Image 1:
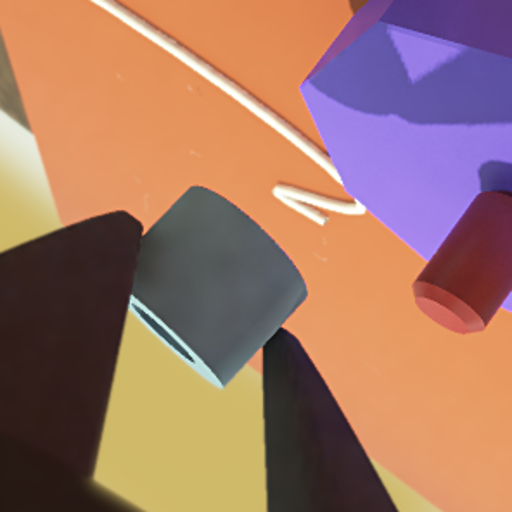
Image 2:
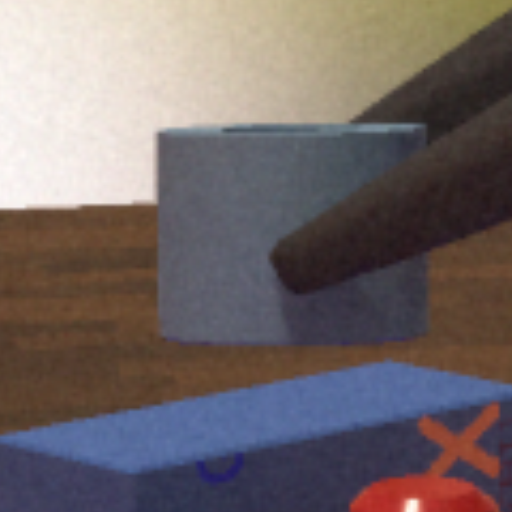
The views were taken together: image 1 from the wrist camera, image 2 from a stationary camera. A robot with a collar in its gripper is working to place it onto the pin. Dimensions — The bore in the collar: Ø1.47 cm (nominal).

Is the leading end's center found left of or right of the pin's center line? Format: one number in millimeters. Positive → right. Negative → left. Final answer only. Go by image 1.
-33
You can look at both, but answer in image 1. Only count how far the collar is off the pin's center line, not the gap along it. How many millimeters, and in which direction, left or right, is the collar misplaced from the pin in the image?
33 mm, left
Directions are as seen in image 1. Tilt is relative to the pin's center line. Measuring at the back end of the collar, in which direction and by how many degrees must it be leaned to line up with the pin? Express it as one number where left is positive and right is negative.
-6°
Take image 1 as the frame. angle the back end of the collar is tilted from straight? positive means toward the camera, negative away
+2°
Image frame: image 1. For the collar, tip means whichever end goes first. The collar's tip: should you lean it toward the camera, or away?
toward
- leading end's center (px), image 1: [247, 243]
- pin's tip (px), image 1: [441, 315]
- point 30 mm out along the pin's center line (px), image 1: [336, 460]
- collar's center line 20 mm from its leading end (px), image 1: [167, 328]
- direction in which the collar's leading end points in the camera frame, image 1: [0.68, -0.73, 0.10]
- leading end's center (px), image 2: [294, 335]
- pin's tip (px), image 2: [422, 487]
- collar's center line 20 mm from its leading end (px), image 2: [290, 139]
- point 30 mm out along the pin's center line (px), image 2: [419, 181]
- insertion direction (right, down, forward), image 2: [0.03, 0.99, 0.15]
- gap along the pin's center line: 9 mm
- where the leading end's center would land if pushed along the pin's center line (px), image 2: [295, 421]
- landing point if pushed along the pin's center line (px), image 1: [278, 202]
